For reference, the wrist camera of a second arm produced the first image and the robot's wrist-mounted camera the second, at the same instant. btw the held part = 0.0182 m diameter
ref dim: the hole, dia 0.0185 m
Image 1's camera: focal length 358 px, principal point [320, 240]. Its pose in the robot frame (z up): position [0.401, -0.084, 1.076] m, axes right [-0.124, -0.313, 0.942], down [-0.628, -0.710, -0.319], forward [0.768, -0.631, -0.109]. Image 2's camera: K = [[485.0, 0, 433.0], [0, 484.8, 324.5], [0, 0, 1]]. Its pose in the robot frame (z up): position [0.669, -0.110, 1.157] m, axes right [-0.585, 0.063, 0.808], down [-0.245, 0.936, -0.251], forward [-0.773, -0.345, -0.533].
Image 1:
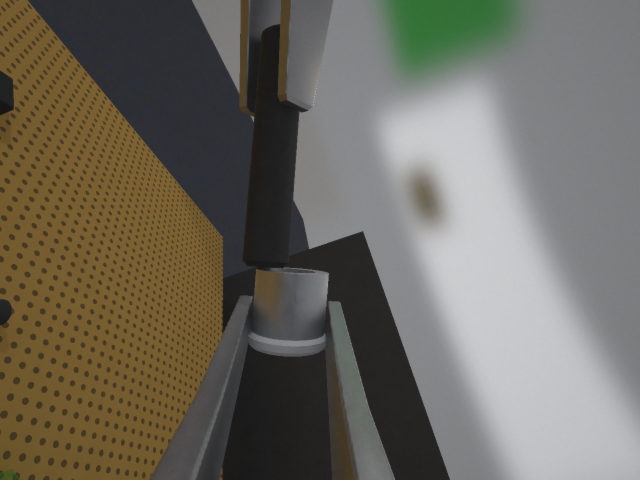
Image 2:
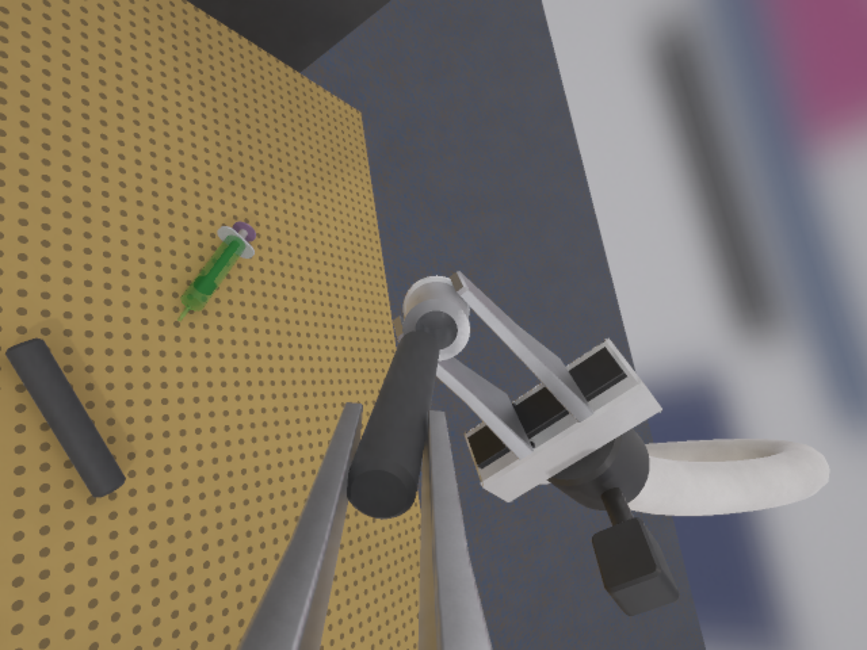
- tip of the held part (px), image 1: [265, 267]
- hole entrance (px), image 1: [292, 270]
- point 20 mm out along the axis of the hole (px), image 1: [296, 221]
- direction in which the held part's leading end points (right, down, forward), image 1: [-0.06, 0.99, -0.10]
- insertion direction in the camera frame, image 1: [-0.08, 1.00, -0.01]
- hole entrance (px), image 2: [436, 330]
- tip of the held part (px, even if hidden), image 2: [419, 348]
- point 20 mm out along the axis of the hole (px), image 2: [436, 350]
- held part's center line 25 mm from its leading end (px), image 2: [412, 372]
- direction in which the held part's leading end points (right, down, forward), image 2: [0.07, -0.32, 0.94]
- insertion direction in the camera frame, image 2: [0.01, -0.38, 0.92]
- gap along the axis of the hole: 0.8 mm
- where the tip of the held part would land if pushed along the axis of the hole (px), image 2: [419, 347]
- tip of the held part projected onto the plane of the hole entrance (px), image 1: [265, 269]
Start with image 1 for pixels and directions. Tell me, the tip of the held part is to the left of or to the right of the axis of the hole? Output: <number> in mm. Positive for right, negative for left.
-11.0
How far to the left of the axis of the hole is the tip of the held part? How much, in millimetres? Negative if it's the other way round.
11.0
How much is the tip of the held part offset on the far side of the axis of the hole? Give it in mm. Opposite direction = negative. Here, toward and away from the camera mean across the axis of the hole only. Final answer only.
-1.2
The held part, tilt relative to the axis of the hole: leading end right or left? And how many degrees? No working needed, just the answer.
0 deg
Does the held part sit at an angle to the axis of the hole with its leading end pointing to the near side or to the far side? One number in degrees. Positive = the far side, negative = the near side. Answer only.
-5
